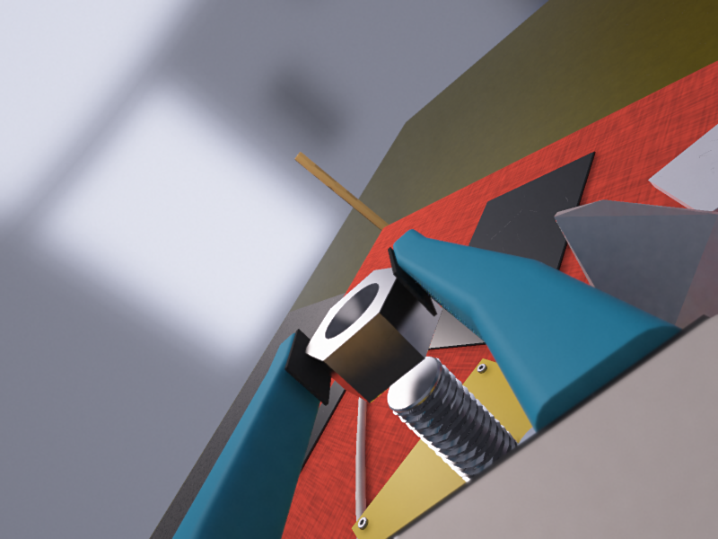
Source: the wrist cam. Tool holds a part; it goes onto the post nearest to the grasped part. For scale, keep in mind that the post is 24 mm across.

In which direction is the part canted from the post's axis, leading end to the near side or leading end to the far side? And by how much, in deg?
1.8° to the near side
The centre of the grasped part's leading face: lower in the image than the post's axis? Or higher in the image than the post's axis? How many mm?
3 mm higher
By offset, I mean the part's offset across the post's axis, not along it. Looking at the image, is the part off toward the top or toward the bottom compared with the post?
It's off toward the top of the image.
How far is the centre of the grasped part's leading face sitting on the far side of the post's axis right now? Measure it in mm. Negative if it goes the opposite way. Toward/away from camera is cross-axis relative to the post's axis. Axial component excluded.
2
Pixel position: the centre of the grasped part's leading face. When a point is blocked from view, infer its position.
(392, 351)
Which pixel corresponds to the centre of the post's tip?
(412, 381)
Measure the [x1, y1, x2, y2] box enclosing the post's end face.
[387, 356, 437, 408]
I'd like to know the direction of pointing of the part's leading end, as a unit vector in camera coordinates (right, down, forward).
[0.69, 0.69, 0.23]
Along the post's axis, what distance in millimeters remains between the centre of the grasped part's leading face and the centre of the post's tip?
12 mm
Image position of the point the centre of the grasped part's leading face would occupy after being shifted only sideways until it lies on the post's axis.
(389, 359)
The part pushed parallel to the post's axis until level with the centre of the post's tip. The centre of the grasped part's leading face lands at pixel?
(415, 373)
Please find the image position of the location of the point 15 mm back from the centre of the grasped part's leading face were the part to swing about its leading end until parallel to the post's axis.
(363, 321)
